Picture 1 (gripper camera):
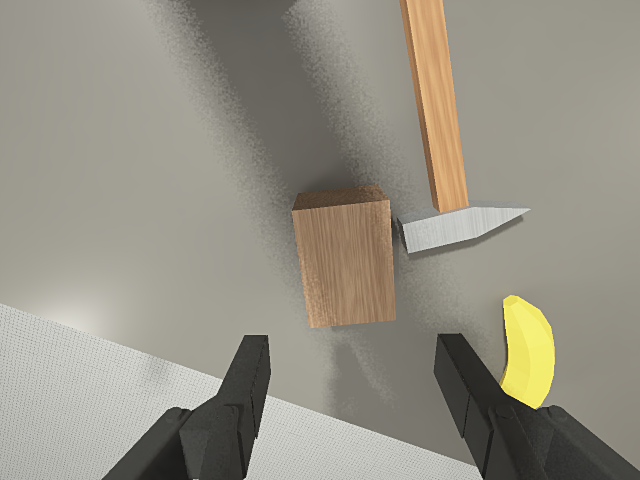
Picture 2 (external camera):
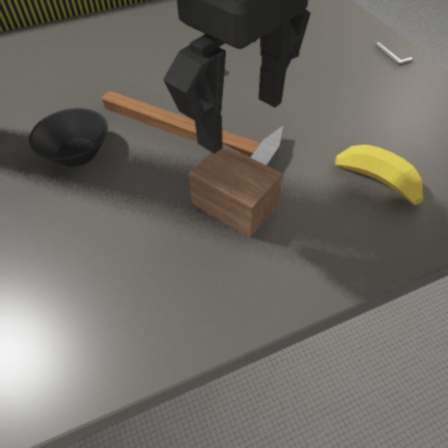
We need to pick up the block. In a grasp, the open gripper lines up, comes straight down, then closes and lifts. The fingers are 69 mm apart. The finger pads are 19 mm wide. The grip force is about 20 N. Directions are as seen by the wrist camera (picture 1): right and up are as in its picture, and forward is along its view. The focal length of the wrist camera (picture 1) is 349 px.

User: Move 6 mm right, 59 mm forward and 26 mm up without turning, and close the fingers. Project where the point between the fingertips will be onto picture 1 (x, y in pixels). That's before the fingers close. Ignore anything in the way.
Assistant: [352, 276]

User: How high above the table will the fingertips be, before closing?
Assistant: 54 mm

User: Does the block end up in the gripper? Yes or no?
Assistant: No

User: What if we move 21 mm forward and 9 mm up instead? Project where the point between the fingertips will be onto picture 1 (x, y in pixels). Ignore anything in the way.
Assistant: [348, 319]

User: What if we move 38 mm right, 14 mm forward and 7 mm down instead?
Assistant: [433, 359]

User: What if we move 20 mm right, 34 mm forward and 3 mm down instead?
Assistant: [385, 338]

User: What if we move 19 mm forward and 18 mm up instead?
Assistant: [348, 302]

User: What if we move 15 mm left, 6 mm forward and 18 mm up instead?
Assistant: [316, 308]

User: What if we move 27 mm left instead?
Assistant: [288, 353]

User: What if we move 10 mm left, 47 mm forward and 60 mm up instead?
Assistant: [325, 217]

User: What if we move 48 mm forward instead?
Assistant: [344, 325]
